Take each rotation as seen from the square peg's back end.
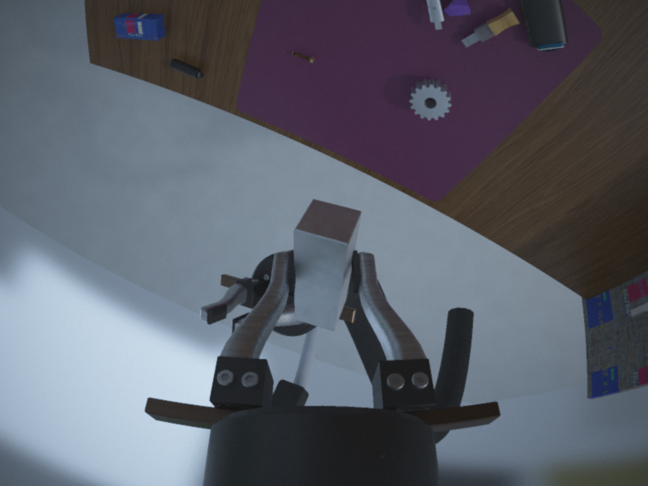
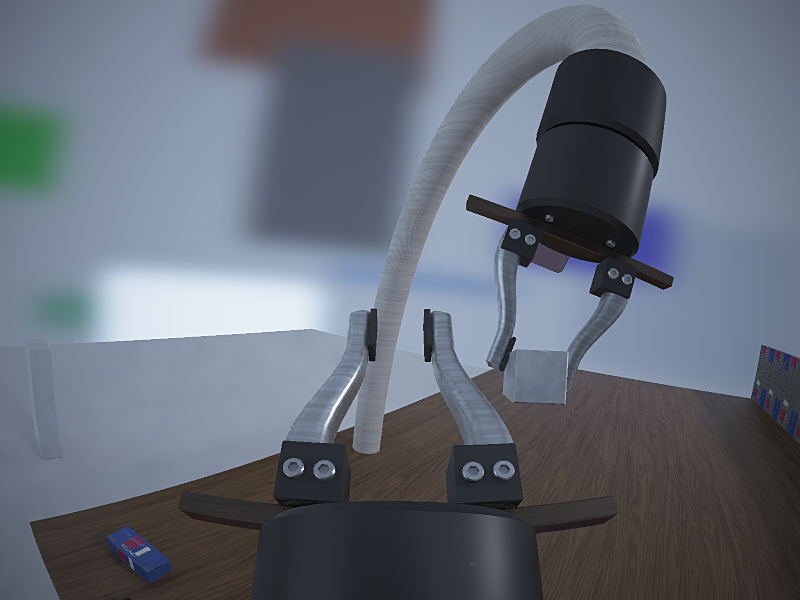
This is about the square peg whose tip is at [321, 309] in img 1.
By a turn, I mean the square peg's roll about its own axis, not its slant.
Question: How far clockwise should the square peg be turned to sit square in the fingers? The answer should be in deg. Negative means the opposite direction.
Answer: -18
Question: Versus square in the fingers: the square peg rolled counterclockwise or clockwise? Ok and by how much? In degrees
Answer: Clockwise, 18°
